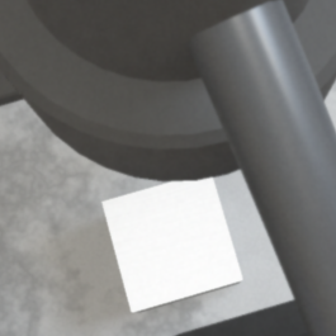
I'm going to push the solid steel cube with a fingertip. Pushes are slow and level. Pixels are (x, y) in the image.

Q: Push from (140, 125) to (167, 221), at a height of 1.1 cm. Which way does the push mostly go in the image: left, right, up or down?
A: down

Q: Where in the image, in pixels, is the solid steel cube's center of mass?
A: (173, 245)

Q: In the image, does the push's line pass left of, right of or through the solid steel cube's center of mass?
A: Through it

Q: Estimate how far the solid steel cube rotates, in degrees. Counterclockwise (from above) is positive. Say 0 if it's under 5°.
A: 0
